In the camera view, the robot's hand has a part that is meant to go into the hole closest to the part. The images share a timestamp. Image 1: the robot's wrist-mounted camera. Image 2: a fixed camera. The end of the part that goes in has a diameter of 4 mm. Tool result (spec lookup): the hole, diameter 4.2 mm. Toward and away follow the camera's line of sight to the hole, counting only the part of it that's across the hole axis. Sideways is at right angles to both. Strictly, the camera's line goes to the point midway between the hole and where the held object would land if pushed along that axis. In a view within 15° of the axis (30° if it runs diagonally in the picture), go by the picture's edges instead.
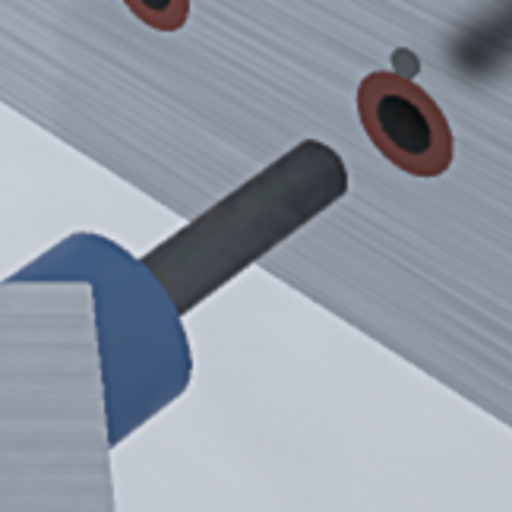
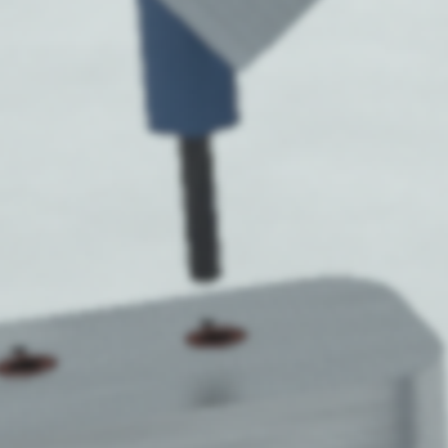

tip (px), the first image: x=328, y=164
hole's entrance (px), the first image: x=404, y=124
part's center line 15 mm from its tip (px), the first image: x=158, y=289
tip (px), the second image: x=205, y=280
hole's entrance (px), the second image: x=216, y=337
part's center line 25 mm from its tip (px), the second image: x=188, y=62
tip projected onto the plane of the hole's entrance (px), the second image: x=210, y=336
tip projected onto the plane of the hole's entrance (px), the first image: x=397, y=112
